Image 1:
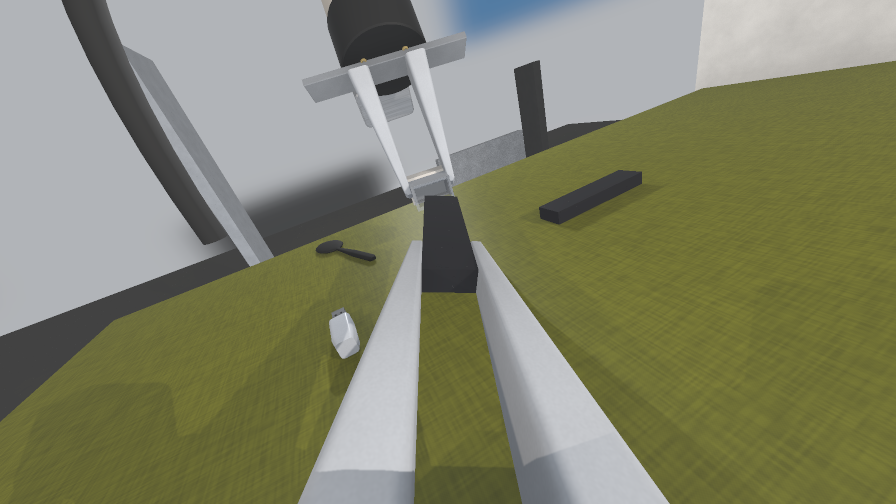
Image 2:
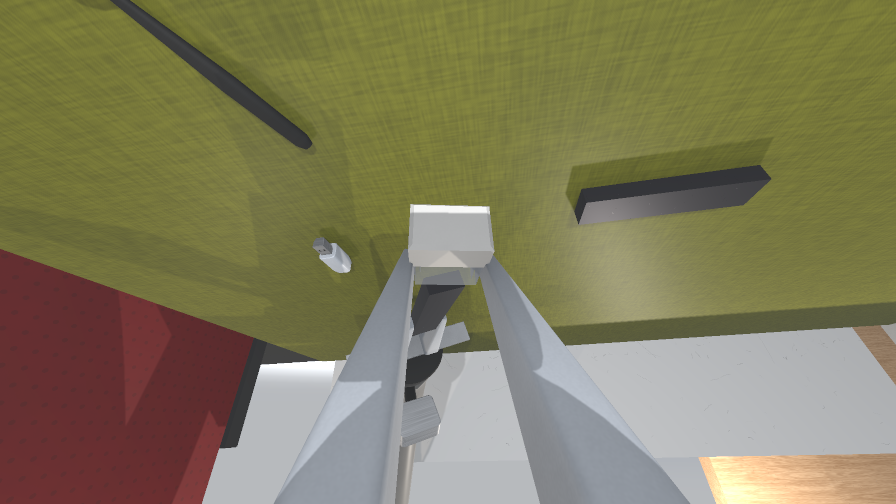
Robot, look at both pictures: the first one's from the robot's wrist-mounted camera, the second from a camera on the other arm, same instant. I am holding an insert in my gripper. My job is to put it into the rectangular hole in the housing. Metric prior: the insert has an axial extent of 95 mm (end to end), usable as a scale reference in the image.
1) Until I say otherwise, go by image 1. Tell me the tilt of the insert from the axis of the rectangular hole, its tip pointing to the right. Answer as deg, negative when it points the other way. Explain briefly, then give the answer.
Tip at (440, 203)
50 mm back along its center line: (444, 234)
If it were straight, that would be at (457, 229)
The difference has a component of 13.3 px to the left
At about 1.86 px/mm, that's 13.3 / 1.86 = 7.2 mm
Its rear end leans asin(7.2 / 50) = 8° that way, so its tip points to the right
So: 8

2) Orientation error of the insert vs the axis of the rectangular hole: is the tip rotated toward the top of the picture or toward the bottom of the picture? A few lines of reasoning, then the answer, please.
Tip at (440, 203)
50 mm back along its center line: (444, 234)
If it were straight, that would be at (457, 229)
The difference has a component of 3.6 px toward the bottom of the picture
At about 1.76 px/mm, that's 3.6 / 1.76 = 2.0 mm
Its rear end leans asin(2.0 / 50) = 2° that way, so its tip points toward the top of the picture
So: up

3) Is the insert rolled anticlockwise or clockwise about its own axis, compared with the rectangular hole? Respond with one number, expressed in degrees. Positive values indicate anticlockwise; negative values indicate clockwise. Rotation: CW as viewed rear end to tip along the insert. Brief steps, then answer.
Across its tip, its midline runs from (424, 203) to (456, 204)
Matched to the rectangular hole, that would run from (425, 207) to (456, 199)
So it's rolled about 18° clockwise
So: -18

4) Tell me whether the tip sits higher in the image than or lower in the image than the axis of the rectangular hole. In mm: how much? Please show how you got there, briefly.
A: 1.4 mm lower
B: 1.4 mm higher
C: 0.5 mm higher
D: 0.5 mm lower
Tip at (440, 203), rectangular hole at (433, 193)
Gap along the axis ≈ 22.0 mm
Pushed straight in, it lands at (435, 195)
Its miss has a component of 1.8 px toward the bottom of the picture
Scale that way ≈ 1.32 px/mm
Offset = 1.8 / 1.32 = 1.4 mm
So: A
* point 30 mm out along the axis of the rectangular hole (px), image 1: (440, 205)
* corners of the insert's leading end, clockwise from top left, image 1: (424, 195), (457, 196), (456, 211), (424, 210)
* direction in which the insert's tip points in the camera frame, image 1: [-0.06, -0.47, 0.88]
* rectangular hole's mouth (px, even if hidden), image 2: (445, 267)
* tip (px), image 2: (444, 282)
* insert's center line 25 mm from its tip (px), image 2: (436, 297)
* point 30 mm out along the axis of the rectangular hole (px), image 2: (442, 290)
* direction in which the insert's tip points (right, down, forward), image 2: [0.22, -0.49, -0.85]
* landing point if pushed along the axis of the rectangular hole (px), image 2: (447, 264)

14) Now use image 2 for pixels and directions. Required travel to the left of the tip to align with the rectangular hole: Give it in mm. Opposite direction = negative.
0.8

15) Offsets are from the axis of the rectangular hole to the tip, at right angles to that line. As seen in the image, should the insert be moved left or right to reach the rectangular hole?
Left
